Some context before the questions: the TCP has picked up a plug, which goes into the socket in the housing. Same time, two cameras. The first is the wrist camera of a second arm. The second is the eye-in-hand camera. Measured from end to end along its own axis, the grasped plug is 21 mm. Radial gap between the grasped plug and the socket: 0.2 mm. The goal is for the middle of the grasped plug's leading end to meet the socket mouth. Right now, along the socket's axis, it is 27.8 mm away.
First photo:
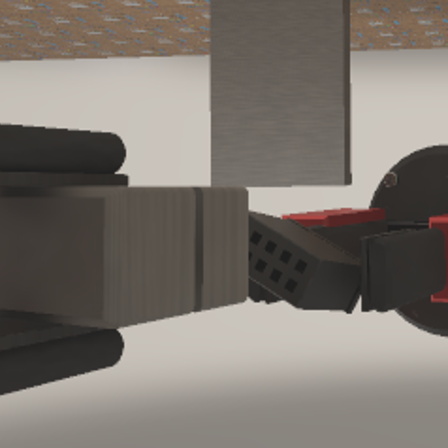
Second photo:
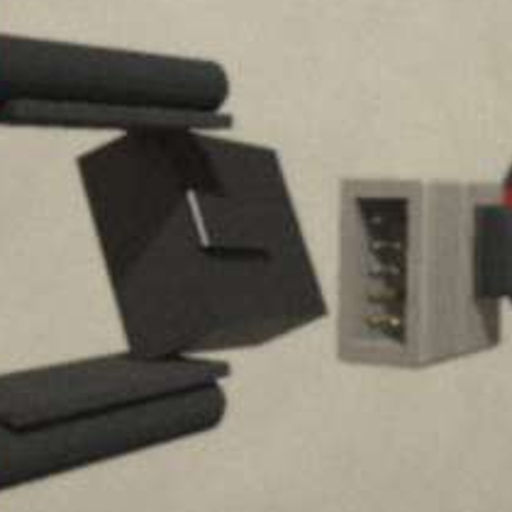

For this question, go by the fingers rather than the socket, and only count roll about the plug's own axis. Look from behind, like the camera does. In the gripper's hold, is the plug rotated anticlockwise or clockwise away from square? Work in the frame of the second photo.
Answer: It's rotated anticlockwise by 24.3 degrees.
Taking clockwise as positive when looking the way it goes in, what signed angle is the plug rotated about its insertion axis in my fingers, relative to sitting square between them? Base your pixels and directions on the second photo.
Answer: -24.3°
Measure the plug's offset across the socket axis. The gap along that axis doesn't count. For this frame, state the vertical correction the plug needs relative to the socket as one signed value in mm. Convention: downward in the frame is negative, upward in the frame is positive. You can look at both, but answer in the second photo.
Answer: -5 mm
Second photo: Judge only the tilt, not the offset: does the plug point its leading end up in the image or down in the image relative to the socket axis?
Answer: Down
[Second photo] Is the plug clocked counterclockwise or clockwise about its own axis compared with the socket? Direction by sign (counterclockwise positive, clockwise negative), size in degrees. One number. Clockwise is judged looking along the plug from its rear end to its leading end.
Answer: 25.0
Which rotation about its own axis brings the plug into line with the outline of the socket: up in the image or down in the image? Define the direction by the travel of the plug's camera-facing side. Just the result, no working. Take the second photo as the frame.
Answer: Down
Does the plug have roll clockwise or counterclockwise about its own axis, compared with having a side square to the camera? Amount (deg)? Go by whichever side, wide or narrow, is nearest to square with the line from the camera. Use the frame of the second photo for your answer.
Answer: 25.6 degrees counterclockwise
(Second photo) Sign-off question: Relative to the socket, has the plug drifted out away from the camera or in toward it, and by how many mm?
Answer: In toward the camera, 6 mm
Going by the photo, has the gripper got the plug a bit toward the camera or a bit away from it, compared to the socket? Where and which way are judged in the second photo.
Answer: A bit toward the camera, 6 mm.
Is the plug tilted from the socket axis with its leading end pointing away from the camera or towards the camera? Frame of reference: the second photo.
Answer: Away
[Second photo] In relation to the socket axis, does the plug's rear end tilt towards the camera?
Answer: Yes
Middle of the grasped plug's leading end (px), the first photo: (265, 256)
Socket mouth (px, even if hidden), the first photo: (176, 242)
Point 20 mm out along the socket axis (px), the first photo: (261, 234)
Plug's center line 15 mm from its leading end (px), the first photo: (306, 262)
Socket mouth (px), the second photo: (379, 271)
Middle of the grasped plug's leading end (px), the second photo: (268, 246)
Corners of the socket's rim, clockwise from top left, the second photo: (353, 197), (408, 197), (405, 348), (350, 343)
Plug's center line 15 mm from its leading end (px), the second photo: (186, 242)
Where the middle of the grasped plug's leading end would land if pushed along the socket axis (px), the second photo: (404, 237)
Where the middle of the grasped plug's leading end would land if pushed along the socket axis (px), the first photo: (150, 271)
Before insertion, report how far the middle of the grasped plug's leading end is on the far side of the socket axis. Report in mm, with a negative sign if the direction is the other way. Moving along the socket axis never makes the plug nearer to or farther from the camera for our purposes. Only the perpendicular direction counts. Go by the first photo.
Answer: 6
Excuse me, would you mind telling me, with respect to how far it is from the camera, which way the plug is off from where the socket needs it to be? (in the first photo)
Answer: Too far from the camera
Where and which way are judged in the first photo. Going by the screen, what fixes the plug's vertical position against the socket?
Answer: Bring it higher
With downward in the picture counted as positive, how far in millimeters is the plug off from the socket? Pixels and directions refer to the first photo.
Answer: +4 mm
